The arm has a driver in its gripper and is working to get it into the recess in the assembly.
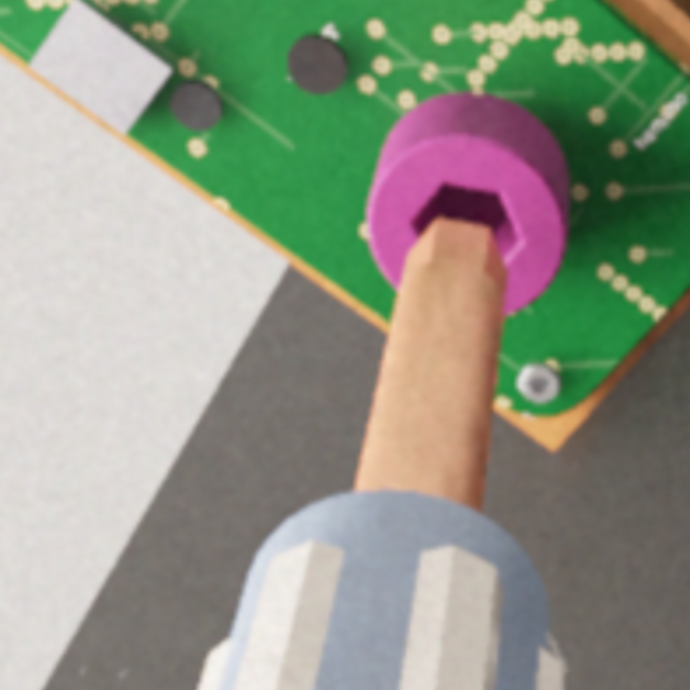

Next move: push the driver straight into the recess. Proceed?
Yes. It's lined up and straight, so slide it straight in.
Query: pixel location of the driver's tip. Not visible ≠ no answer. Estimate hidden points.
[459, 261]
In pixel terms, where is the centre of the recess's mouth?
[467, 232]
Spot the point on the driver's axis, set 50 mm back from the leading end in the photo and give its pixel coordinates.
[411, 550]
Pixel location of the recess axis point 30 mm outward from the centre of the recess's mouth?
[443, 377]
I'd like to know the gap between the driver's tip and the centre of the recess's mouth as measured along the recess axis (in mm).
7.1 mm
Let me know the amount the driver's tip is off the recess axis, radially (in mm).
0.4 mm
